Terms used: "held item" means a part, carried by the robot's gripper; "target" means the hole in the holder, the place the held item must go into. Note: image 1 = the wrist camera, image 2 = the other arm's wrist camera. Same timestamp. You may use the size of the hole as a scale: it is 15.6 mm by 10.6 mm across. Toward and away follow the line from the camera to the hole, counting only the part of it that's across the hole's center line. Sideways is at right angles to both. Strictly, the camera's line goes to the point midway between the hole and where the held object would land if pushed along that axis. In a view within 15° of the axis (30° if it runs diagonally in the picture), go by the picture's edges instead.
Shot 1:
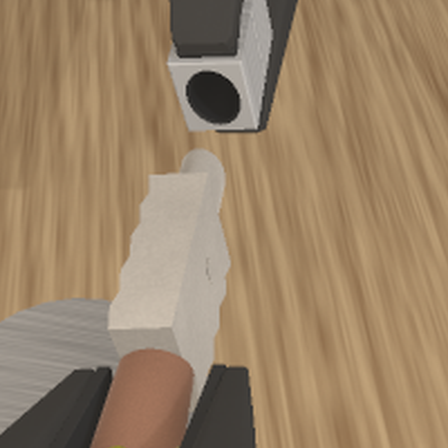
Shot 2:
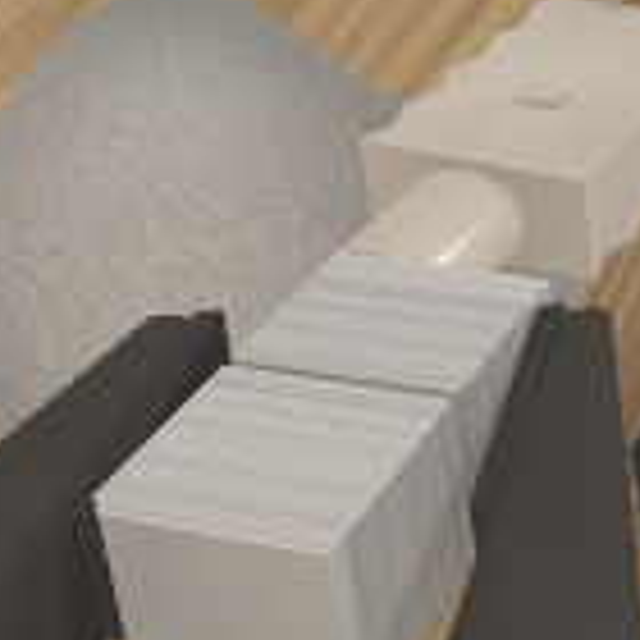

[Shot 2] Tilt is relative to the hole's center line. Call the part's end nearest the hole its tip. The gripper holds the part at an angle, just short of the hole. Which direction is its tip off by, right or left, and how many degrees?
Left, 4 degrees
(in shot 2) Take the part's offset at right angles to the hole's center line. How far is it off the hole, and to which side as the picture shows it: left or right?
8 mm to the left
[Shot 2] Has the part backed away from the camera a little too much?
Yes
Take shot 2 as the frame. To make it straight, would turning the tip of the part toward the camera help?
Yes
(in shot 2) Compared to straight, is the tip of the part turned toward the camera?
No
